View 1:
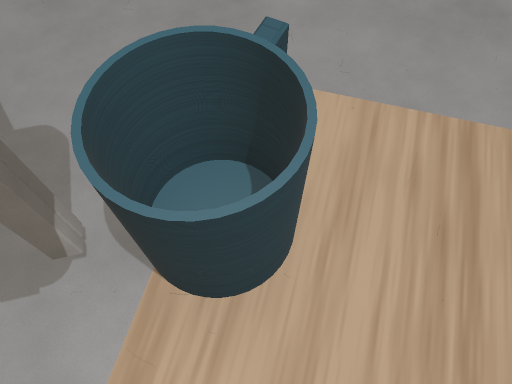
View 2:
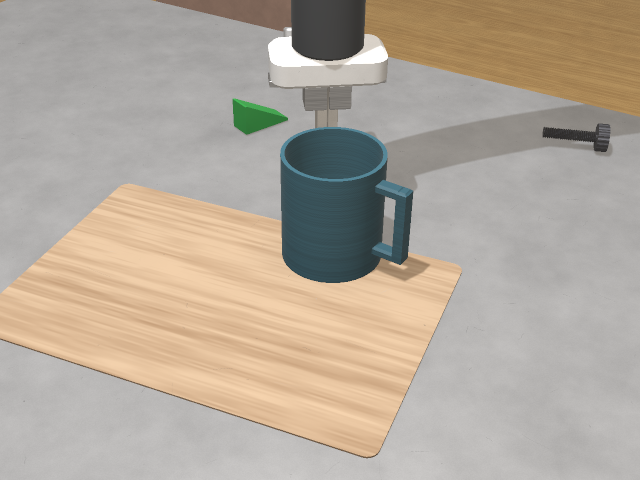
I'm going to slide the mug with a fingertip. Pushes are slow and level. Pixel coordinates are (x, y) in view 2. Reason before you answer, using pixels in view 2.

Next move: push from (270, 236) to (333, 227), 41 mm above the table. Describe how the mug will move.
Center of mass: (338, 213)
Looking along the push, its line passes 15 mm right of the center of mass.
Pushing on the right turns it counterclockwise.
Answer: It slides, and turns counterclockwise by about 15° (seen from above).
